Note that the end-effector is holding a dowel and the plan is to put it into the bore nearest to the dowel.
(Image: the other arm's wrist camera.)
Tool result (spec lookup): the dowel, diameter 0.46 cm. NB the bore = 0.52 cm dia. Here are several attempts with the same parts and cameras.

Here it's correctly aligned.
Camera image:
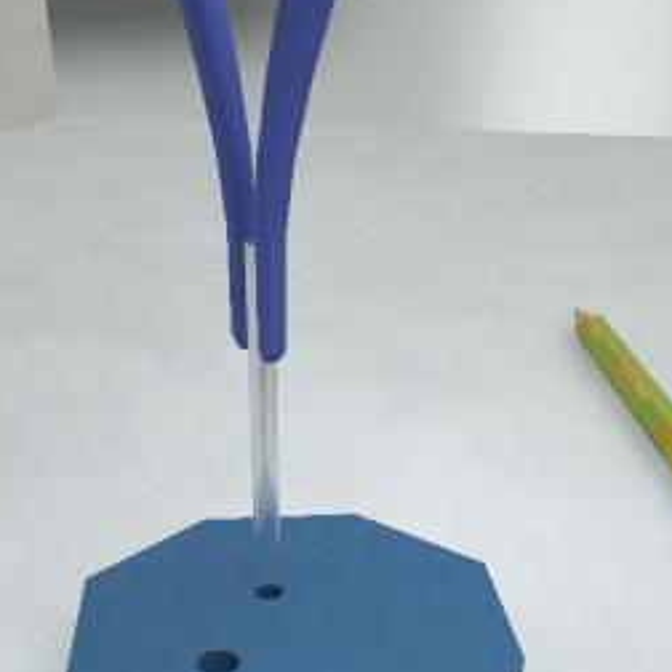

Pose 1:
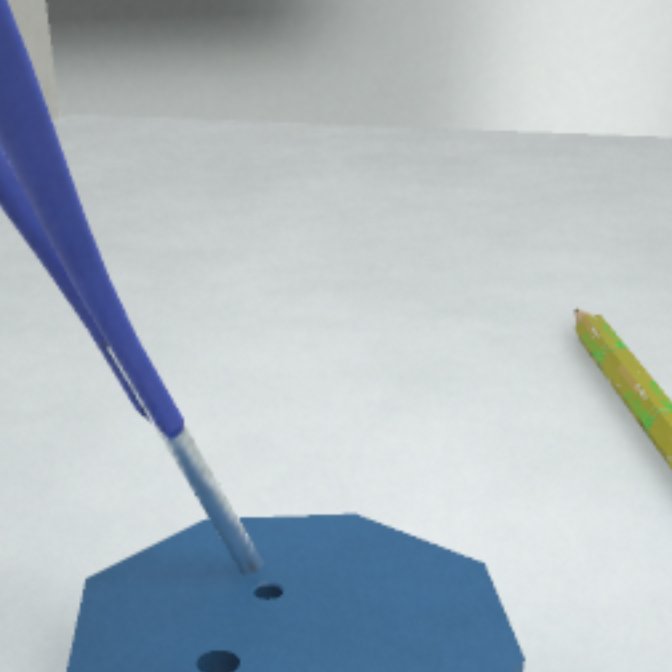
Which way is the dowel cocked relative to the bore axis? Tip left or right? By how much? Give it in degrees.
Right, 21°

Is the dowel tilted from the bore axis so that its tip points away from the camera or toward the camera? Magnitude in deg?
Away, 13°

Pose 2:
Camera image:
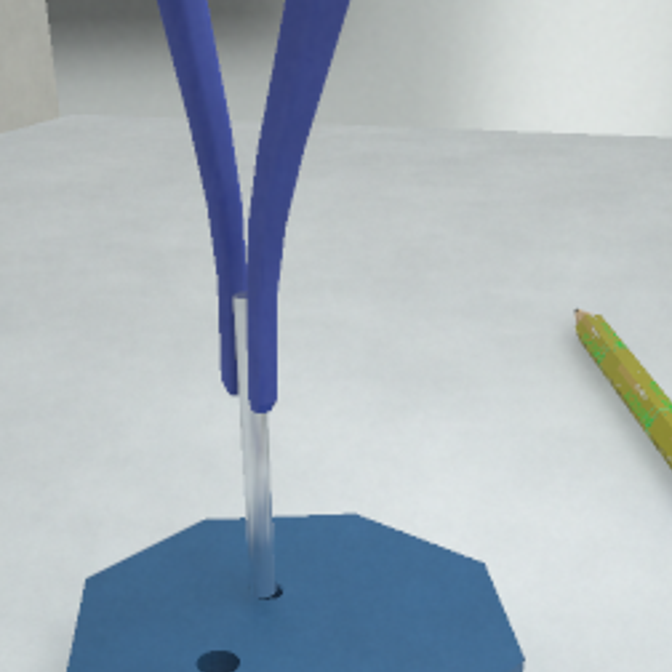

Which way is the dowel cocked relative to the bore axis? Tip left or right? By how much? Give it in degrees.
Right, 1°

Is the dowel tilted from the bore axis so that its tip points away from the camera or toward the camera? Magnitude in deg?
Toward, 2°
